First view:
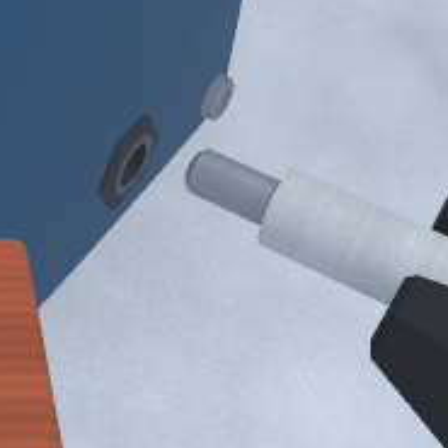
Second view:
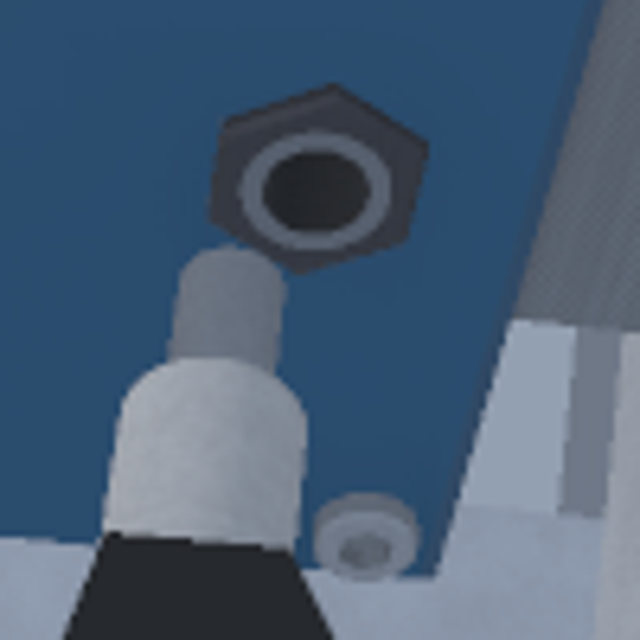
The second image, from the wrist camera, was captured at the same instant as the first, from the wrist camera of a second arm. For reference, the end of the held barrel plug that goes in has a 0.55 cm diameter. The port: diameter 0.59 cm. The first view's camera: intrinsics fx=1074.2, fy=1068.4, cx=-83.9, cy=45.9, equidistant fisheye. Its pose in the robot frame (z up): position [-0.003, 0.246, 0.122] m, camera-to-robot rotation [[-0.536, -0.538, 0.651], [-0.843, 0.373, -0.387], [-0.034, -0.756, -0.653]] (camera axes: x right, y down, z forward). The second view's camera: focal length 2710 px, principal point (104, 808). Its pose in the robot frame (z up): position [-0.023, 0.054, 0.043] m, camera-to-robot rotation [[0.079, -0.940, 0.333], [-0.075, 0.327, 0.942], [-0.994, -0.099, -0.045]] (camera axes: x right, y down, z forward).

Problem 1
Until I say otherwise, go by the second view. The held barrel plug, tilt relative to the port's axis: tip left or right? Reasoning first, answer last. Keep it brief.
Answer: Tip at (233, 277)
10 mm back along its center line: (215, 412)
If it were straight, that would be at (228, 413)
The difference has a component of 13.2 px left
At about 19.96 px/mm, that's 13.2 / 19.96 = 0.7 mm
Its rear end leans asin(0.7 / 10) = 4° that way, so its tip points right
Final answer: Right
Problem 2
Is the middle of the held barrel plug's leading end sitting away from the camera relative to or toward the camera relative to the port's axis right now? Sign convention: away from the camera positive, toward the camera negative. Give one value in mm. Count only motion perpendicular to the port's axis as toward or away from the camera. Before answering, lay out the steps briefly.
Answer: The second view: tip at (233, 277), port at (316, 192)
The first view: tip at (193, 167), port at (134, 164)
Let g be the gap along the axis, d the offset away from the second view's camera, and s the offset to the right in the second view
s ≈ -4.3 mm
In the second view it looks 4.3 mm out along the axis: 0.65 g + 0.76 d + 0.02 s = 4.3
In the first view it looks 6.2 mm out along the axis: 0.96 g - 0.16 d + 0.25 s = 6.2
Solving: g = 7.5 mm, d = -0.6 mm
Final answer: -0.6
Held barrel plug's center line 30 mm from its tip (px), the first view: (430, 277)
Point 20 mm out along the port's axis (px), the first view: (280, 241)
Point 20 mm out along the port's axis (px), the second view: (313, 459)
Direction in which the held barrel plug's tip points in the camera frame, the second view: [0.12, -0.79, 0.60]
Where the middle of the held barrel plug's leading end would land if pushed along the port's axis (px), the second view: (237, 182)
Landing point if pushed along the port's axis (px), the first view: (138, 139)
